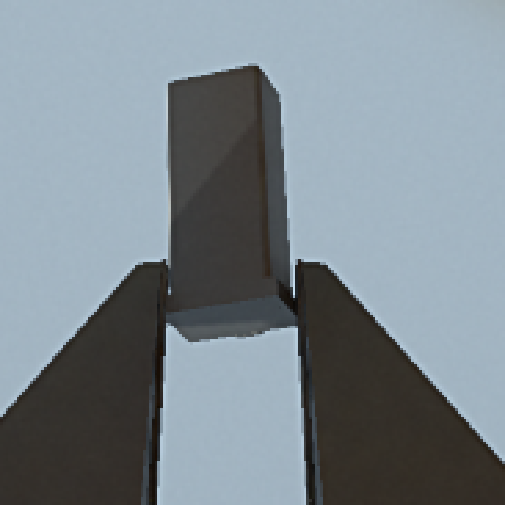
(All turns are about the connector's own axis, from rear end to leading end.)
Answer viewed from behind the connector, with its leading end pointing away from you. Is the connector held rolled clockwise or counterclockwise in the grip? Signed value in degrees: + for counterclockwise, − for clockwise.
19
